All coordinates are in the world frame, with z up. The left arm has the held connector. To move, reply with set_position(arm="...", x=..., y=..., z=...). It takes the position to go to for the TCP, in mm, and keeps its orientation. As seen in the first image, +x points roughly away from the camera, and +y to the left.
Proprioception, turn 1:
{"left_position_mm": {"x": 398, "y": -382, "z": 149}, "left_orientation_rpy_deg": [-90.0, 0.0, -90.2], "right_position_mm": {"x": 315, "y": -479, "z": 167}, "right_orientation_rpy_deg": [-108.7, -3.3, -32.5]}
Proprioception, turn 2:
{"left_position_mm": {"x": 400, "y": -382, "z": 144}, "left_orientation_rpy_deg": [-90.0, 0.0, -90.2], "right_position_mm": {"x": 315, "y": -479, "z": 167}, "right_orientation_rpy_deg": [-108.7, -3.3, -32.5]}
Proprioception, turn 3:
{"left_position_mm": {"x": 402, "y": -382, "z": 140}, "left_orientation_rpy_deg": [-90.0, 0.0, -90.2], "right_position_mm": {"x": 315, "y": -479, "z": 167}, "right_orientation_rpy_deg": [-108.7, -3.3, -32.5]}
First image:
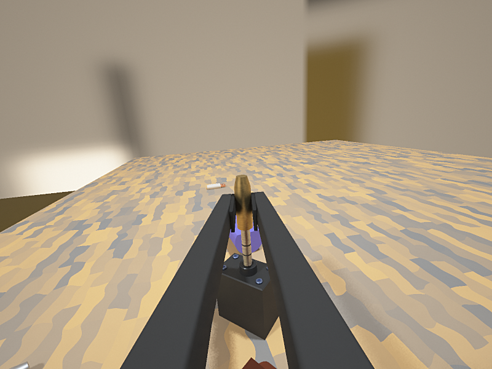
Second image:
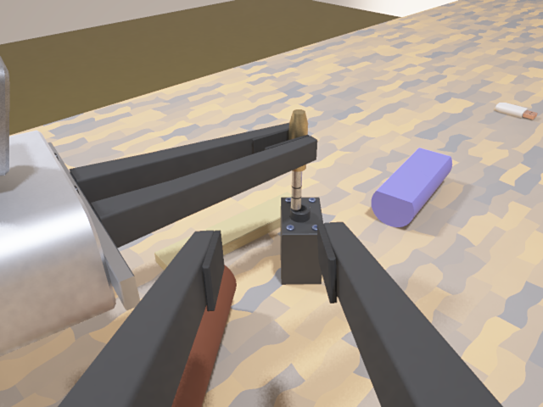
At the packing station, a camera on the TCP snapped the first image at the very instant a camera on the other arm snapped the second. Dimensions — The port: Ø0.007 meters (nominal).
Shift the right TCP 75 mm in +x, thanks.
set_position(arm="right", x=390, y=-479, z=167)

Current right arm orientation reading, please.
[-108.7, -3.3, -32.5]

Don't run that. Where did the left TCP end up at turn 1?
{"x": 398, "y": -382, "z": 149}

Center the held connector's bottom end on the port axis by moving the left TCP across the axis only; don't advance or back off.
set_position(arm="left", x=406, y=-382, z=140)
